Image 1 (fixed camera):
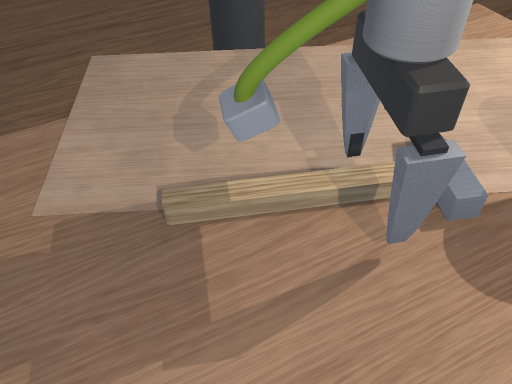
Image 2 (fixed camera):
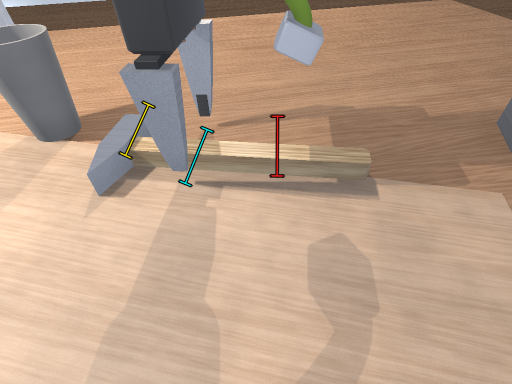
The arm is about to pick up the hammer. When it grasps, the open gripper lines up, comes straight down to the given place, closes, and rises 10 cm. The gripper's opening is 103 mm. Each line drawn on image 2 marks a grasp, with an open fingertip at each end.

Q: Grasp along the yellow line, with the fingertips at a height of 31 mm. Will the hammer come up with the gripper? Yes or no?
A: No
